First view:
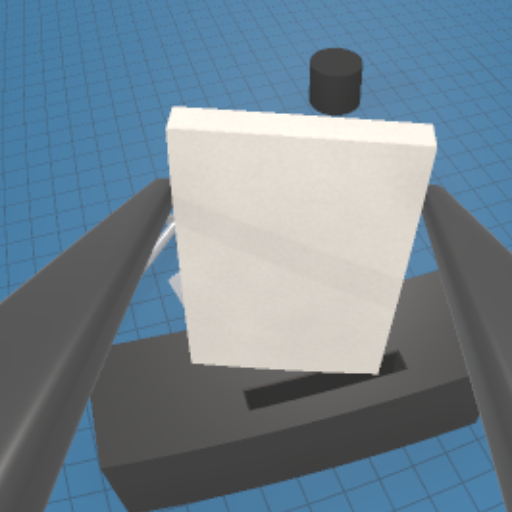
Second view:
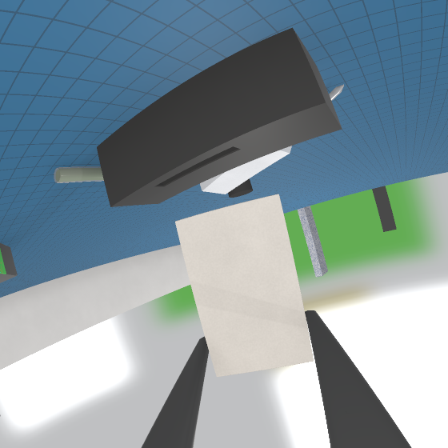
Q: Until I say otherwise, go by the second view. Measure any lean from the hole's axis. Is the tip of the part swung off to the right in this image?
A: Yes.
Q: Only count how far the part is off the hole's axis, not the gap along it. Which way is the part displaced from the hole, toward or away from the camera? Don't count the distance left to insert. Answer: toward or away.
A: toward
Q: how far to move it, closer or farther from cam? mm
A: farther, 10.5 mm
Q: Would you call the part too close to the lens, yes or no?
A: Yes
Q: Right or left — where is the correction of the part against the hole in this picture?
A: Left
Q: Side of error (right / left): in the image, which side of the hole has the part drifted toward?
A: Right
